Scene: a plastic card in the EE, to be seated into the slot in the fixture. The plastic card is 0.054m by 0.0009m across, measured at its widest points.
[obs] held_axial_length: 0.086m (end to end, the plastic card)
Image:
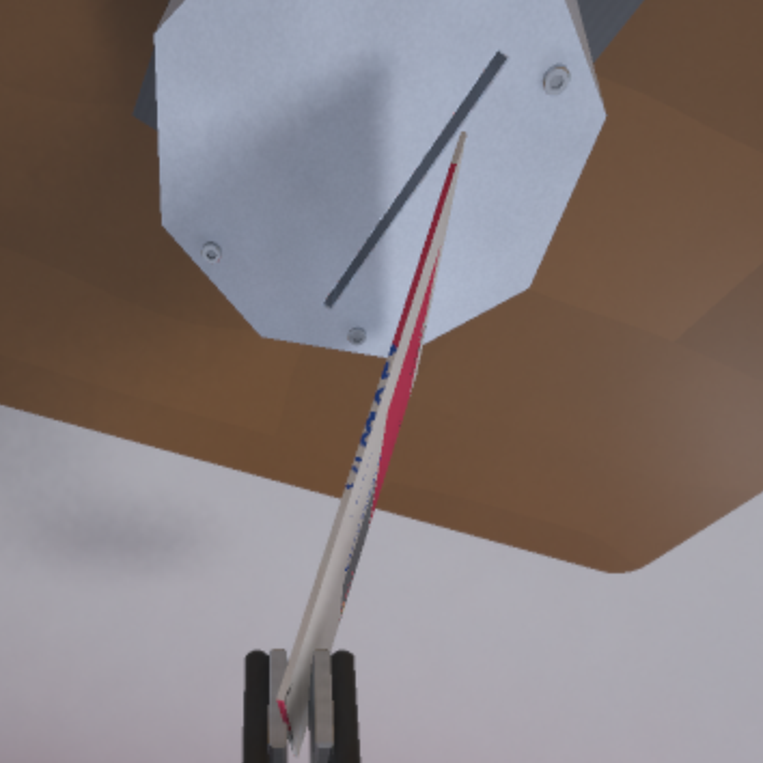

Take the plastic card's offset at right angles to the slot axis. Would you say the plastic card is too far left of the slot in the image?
No
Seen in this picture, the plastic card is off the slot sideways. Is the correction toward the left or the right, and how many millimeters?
Toward the left, 6.5 mm
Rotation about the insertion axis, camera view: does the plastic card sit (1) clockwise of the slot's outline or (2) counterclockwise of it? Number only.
2
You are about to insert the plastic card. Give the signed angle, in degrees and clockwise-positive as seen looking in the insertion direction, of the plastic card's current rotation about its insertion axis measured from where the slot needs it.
-29°
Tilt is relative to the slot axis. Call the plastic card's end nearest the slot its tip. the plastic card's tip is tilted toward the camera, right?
yes
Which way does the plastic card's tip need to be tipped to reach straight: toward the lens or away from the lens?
Away from the lens, by 13°.
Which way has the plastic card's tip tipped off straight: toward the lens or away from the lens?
Toward the lens, by 13°.
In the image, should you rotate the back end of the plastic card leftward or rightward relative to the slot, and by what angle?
Rightward, 13°
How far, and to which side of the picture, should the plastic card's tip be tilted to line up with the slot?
13° to the left
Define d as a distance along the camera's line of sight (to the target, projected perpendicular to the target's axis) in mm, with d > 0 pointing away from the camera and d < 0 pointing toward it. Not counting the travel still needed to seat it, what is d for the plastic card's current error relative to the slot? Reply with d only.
1.0
